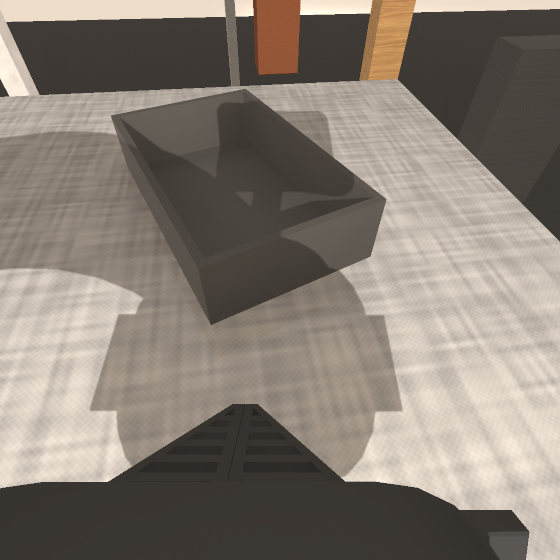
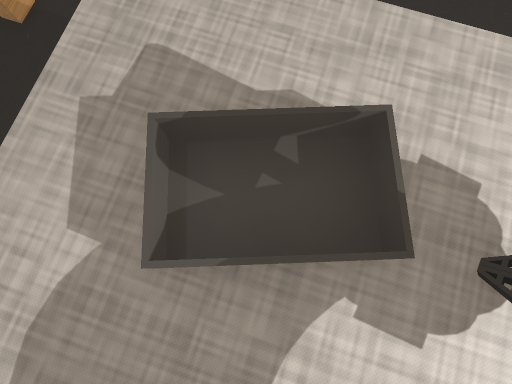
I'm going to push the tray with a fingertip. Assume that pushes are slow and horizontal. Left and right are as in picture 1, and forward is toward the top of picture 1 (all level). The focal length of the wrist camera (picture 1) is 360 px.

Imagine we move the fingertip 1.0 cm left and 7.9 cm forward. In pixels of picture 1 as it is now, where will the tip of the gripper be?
(235, 256)

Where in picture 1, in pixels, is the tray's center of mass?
(232, 190)

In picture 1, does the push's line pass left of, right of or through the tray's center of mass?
Through it

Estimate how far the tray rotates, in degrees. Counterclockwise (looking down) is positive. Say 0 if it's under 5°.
0

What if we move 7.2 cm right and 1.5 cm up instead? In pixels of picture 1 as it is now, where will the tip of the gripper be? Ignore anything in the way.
(475, 403)

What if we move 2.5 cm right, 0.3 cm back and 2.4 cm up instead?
(329, 396)
